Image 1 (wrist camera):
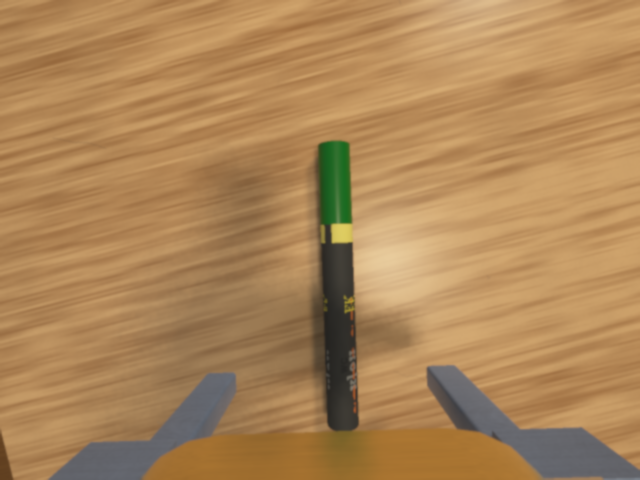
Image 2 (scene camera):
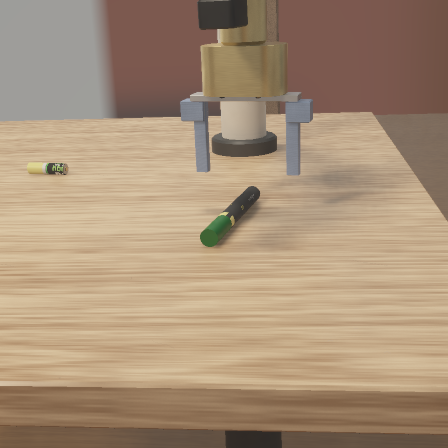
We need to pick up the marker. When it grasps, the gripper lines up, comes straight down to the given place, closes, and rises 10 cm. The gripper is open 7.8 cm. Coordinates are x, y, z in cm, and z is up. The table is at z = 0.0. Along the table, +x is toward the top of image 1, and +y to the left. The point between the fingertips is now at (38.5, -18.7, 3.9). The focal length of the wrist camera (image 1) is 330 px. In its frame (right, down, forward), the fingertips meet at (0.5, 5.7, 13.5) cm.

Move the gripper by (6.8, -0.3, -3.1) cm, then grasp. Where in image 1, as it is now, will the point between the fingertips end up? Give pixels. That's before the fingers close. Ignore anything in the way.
(335, 218)

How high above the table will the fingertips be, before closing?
0.8 cm

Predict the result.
It's held firmly, and lifts cleanly.
